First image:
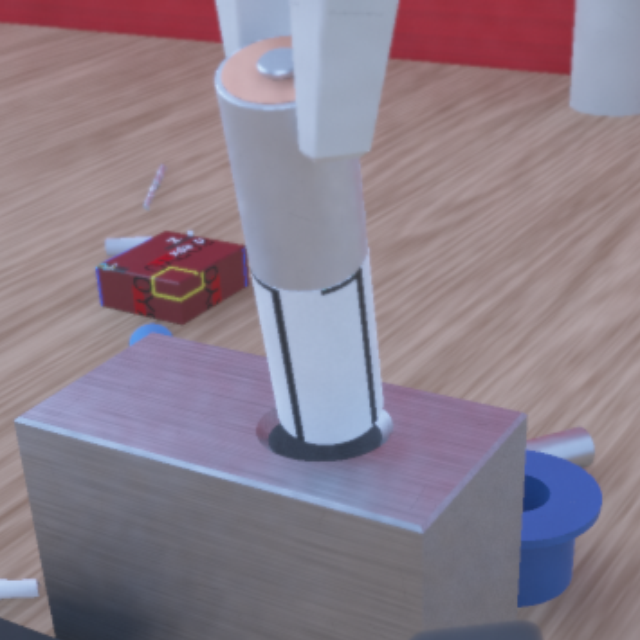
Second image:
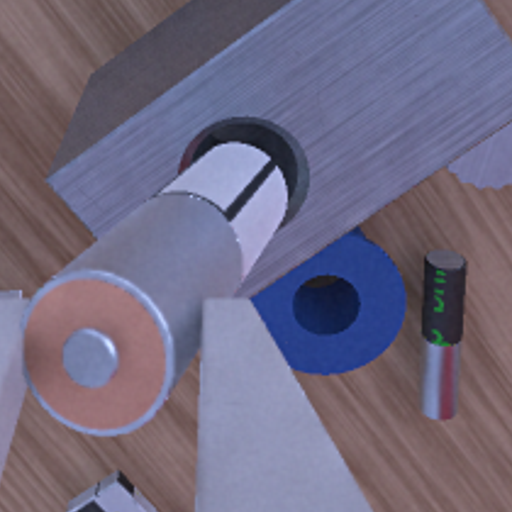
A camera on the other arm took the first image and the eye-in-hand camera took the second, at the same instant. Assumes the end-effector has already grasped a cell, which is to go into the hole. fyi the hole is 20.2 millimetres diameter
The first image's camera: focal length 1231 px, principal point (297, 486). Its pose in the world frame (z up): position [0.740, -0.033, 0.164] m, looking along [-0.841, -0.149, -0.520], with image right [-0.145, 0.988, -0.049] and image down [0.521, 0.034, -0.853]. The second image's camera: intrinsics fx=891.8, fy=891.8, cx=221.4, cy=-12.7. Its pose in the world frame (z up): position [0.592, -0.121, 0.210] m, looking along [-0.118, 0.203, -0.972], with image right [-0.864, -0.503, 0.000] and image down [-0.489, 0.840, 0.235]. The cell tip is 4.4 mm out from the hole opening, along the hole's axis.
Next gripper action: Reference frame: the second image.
Tilt the cell's tail end 14° right and 12° away from the camera, pivoting on its tip. Shift the cell 1.3 mm right and 0.7 mm towards the camera. Then push it straight in.
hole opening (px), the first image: (324, 427)
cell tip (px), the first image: (330, 407)
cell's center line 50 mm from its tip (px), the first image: (295, 163)
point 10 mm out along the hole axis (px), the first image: (322, 376)
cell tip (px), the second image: (237, 193)
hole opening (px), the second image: (243, 178)
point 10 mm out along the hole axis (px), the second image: (245, 204)
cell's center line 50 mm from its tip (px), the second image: (140, 301)
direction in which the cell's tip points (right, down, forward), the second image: [0.26, -0.05, 0.97]
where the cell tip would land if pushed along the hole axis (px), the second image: (236, 182)
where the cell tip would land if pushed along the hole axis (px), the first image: (331, 429)
